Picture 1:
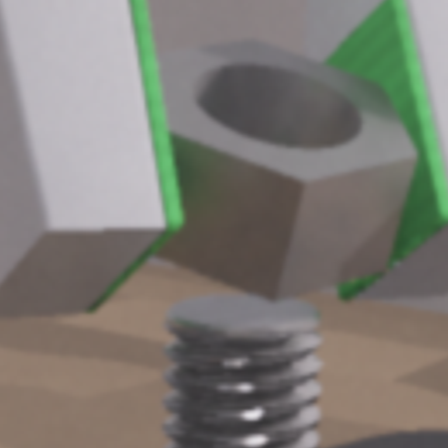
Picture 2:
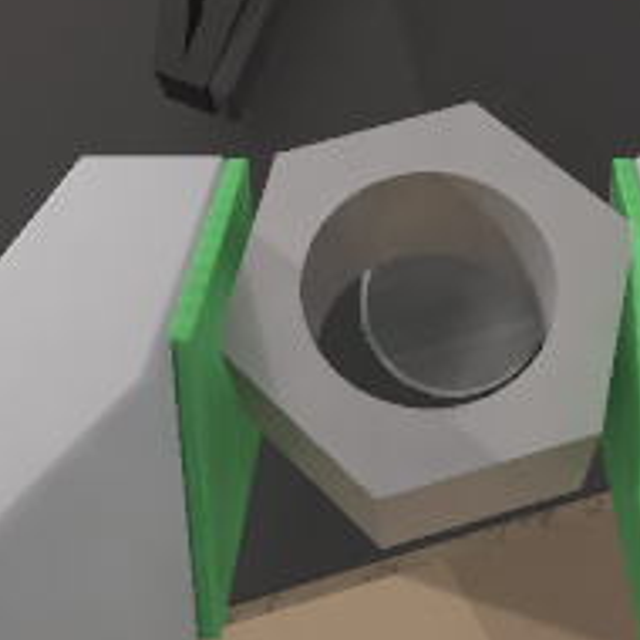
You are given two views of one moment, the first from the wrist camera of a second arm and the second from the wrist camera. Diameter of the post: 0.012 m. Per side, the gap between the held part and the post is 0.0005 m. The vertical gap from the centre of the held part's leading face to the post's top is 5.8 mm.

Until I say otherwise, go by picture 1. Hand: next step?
Swing the held part's rear end 11 degrees to the left and 19 degrees further from the camera, pivoting on its leading end. Shift the held part 4 mm nearer to the camera. Then push it straight on.
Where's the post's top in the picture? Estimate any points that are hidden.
[243, 309]
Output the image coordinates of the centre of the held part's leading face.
[248, 223]
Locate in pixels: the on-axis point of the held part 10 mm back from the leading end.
[277, 107]
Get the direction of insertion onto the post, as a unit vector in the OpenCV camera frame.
[-0.02, 1.00, 0.03]
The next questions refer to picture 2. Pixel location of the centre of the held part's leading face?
[428, 356]
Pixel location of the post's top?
[453, 301]
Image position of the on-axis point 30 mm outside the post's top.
[498, 291]
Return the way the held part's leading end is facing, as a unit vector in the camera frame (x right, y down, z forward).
[0.04, 0.50, 0.86]
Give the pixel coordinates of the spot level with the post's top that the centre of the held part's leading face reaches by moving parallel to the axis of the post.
[425, 354]
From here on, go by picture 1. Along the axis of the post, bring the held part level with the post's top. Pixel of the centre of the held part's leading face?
[247, 298]
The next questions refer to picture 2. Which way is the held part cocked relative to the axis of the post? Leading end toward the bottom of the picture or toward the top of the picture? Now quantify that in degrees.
22 degrees down
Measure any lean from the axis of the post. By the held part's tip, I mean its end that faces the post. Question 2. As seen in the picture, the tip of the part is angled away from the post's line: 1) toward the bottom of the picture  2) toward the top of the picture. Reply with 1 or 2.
1
